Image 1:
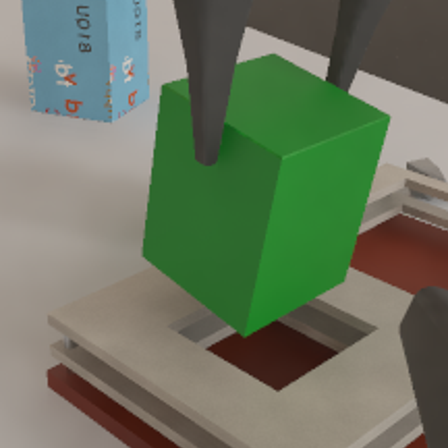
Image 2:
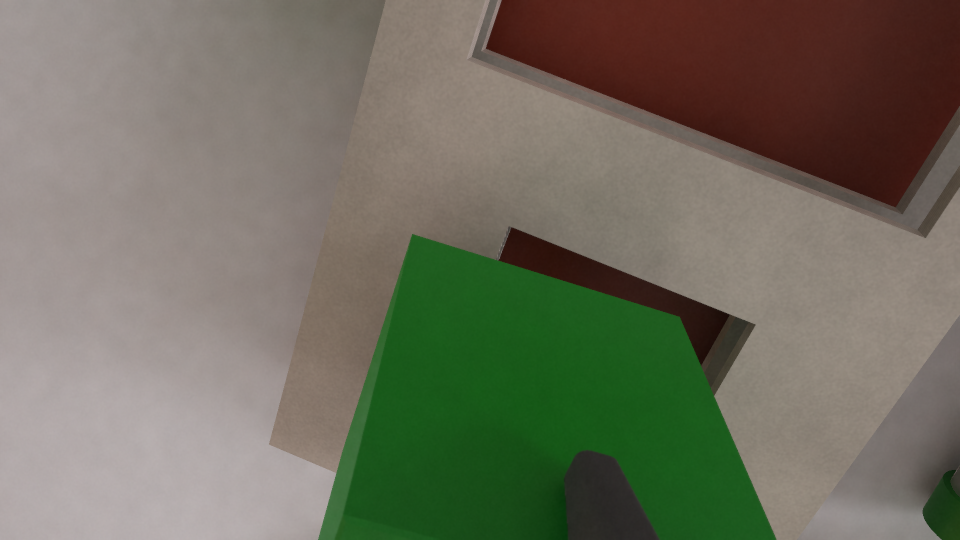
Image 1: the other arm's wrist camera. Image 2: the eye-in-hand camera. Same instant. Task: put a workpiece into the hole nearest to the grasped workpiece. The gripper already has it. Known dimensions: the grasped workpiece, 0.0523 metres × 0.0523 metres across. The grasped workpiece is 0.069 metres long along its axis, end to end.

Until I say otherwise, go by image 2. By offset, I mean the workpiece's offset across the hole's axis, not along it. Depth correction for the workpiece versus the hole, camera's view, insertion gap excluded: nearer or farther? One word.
farther

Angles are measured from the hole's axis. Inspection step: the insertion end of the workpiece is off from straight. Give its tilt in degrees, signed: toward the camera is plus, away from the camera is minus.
2°

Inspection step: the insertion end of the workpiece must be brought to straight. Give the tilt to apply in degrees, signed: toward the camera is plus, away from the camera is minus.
-2°

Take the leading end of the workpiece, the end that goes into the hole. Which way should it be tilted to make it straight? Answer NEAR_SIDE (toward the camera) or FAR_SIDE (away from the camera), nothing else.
FAR_SIDE

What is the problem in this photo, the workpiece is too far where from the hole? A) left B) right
A

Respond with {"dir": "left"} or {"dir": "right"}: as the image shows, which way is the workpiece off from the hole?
{"dir": "left"}

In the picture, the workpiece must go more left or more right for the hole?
More right

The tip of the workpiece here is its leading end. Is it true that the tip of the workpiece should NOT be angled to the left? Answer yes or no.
yes
